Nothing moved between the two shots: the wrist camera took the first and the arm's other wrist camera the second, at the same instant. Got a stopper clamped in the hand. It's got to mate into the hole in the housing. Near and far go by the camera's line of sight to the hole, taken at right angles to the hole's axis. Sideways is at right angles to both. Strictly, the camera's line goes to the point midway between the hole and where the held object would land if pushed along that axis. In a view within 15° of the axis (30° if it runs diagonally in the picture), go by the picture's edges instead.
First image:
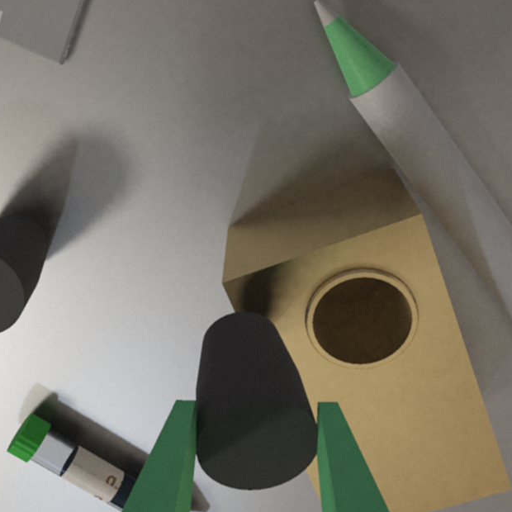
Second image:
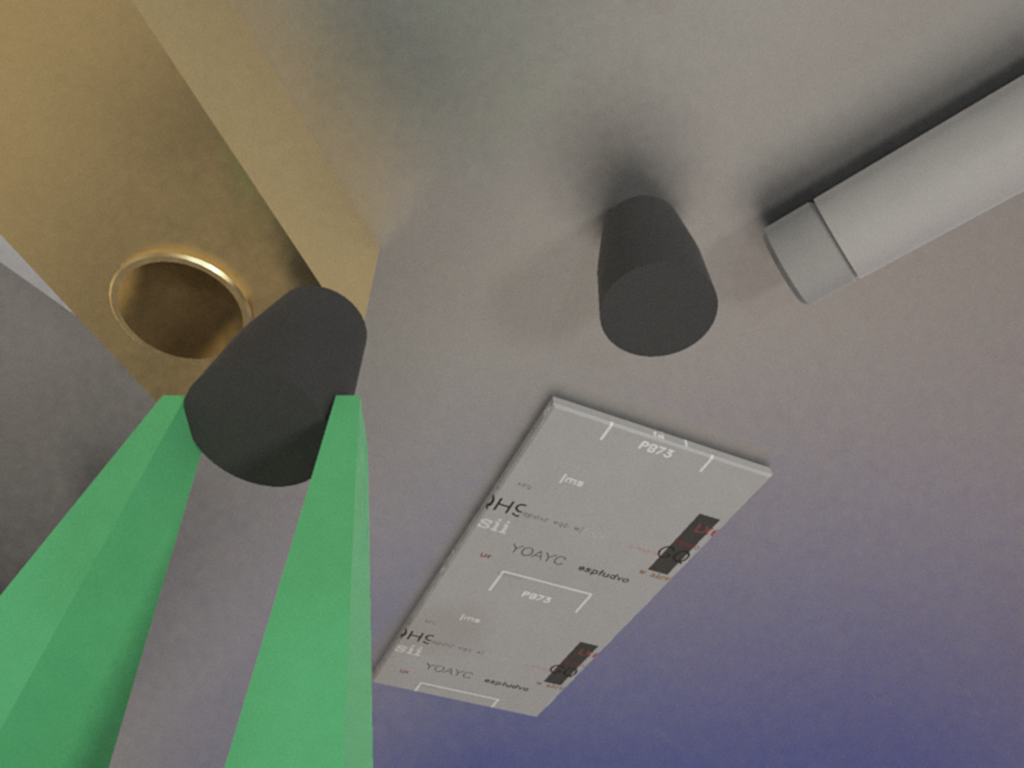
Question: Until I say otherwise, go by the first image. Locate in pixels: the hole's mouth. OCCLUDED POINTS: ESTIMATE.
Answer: (362, 321)
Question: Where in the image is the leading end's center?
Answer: (241, 343)
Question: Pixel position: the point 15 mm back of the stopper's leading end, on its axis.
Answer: (250, 398)
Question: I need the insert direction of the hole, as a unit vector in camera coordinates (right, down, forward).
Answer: [0.02, -0.36, 0.93]
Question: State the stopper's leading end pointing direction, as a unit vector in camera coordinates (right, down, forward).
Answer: [-0.11, -0.46, 0.88]
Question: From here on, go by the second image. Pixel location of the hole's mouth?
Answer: (181, 312)
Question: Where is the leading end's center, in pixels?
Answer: (320, 327)
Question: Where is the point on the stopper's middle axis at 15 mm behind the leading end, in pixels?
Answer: (286, 383)
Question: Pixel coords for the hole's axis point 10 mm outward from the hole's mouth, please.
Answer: (161, 352)
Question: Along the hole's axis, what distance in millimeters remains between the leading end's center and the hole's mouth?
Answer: 5.9 mm
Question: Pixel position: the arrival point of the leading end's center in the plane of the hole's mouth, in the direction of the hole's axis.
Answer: (326, 305)
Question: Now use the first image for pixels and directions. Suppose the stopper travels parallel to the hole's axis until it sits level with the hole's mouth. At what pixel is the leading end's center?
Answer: (241, 327)
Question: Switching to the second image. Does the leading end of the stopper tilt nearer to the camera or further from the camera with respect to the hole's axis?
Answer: further
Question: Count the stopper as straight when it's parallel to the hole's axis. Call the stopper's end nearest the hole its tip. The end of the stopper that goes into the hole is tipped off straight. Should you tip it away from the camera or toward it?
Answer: toward
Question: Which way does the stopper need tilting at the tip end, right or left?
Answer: Left
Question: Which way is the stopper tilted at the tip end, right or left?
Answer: Right
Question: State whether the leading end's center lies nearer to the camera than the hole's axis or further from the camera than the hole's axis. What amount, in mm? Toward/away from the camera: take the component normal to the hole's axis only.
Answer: 12.1 mm nearer
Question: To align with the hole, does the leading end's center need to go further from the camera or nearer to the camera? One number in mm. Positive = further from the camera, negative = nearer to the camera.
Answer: +12.1
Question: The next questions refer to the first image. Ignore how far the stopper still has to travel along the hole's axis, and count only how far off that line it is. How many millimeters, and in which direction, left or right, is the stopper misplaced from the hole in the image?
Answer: 23.6 mm, left
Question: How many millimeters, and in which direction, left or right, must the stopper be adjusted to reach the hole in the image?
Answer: 23.6 mm, right
